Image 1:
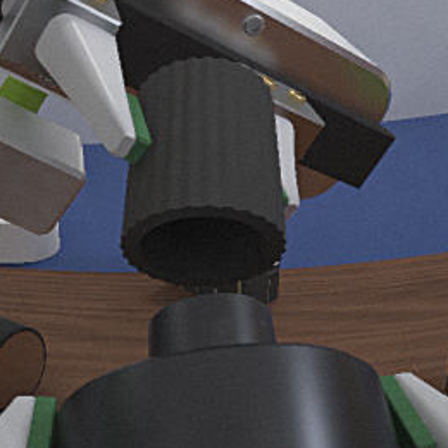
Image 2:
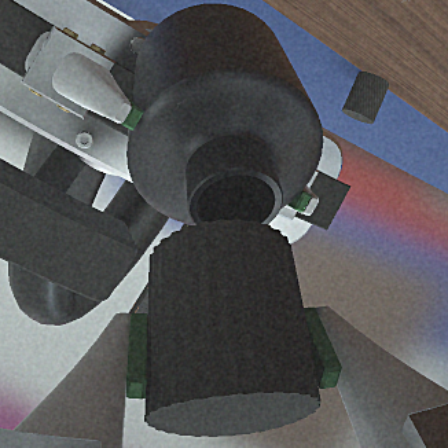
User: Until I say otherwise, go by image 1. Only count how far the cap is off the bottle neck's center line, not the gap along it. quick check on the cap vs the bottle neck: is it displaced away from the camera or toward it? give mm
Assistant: toward the camera, 5.3 mm
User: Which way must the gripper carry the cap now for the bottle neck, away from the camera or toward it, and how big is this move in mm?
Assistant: Away from the camera, 5.3 mm.
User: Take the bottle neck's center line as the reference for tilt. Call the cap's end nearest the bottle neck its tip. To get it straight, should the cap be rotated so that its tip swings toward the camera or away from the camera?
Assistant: Toward the camera
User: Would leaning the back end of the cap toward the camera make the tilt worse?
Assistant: Yes
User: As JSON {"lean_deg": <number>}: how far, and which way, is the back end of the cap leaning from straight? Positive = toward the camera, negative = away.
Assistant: {"lean_deg": 8}
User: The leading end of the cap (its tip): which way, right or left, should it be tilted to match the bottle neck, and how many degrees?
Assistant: Right, 6°
